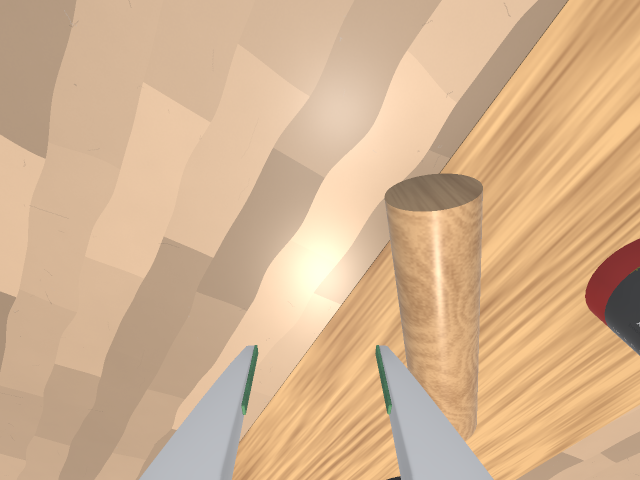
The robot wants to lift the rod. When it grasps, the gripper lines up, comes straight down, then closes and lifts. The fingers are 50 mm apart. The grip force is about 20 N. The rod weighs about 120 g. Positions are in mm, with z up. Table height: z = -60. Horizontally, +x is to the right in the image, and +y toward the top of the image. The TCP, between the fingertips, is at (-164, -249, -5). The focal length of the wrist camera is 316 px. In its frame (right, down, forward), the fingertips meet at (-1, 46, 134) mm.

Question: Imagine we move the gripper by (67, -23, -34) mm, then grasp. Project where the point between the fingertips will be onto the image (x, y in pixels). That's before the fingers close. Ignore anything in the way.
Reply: (438, 328)

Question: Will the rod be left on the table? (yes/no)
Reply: no

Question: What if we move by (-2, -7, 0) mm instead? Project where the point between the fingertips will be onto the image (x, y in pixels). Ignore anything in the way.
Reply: (313, 360)

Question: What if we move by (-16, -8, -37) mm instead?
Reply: (288, 305)

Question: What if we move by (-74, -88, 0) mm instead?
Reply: (185, 460)
